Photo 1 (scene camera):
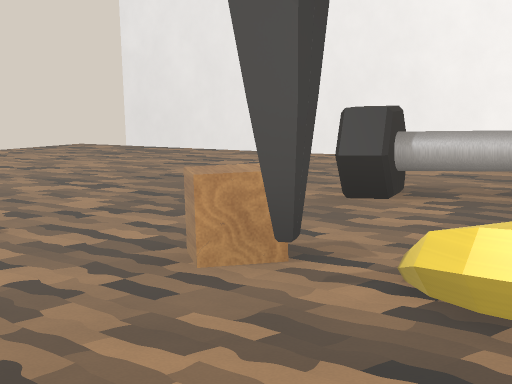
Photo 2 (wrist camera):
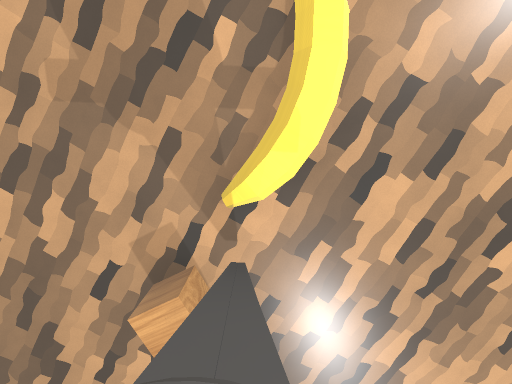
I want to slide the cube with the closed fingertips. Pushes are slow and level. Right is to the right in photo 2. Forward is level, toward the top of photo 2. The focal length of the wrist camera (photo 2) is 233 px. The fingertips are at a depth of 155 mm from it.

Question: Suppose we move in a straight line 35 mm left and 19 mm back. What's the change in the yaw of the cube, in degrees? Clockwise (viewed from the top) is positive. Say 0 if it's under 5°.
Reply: -21

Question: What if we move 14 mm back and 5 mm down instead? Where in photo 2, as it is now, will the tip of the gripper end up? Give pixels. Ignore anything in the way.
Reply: [238, 279]

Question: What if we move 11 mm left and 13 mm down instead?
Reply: [224, 256]

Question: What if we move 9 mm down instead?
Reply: [239, 259]

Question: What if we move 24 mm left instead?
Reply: [201, 265]
